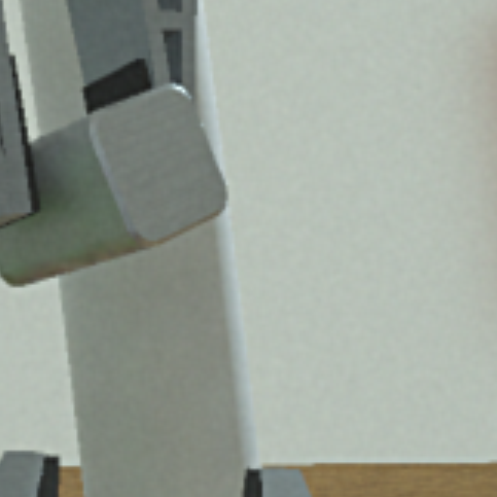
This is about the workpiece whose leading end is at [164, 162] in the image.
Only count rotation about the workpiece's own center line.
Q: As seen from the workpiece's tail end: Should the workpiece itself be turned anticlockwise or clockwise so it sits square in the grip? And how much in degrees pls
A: anticlockwise, 16°

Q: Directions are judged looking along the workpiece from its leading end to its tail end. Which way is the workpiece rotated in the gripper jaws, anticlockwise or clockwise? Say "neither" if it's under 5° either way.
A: anticlockwise
